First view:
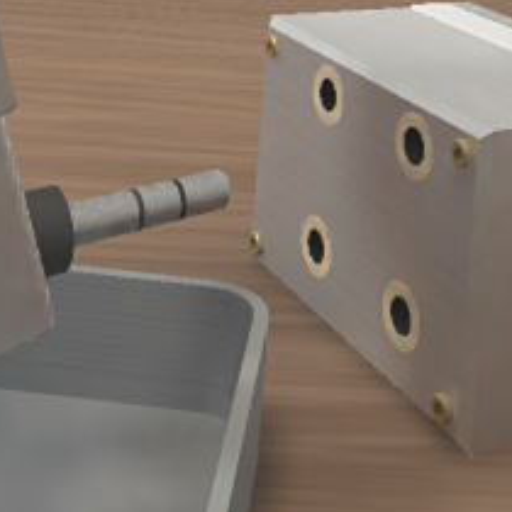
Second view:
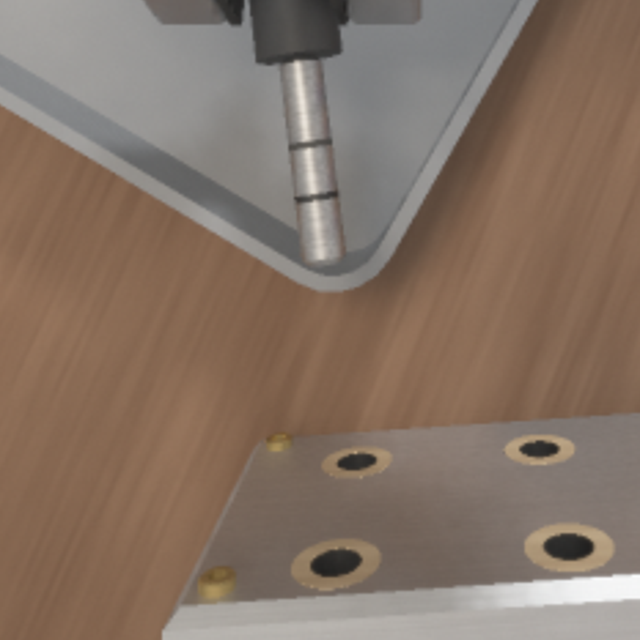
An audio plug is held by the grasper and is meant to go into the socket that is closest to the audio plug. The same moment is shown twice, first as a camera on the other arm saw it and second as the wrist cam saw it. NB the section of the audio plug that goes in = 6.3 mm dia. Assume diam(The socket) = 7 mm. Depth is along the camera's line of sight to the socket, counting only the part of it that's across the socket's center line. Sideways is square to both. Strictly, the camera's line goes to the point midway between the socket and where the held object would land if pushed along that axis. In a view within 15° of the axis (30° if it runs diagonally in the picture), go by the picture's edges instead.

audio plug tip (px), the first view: (224, 187)
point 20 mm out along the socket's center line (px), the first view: (321, 157)
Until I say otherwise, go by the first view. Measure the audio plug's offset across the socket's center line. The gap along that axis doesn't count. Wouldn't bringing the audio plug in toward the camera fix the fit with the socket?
Yes
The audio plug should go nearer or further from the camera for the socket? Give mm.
Nearer, 1.4 mm.
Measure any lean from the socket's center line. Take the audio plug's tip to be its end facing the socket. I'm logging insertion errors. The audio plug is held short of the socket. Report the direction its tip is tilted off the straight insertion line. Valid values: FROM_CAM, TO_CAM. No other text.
FROM_CAM
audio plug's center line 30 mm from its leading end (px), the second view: (299, 57)
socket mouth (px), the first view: (413, 146)
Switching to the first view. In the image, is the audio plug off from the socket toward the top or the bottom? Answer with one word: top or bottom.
bottom
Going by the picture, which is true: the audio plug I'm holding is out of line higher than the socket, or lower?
lower
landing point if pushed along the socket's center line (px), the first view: (412, 162)
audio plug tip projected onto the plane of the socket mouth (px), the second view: (339, 550)
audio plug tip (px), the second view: (325, 263)
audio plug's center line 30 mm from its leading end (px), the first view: (57, 228)
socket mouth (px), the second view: (336, 562)
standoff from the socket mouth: 38.8 mm
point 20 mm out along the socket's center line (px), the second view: (328, 408)
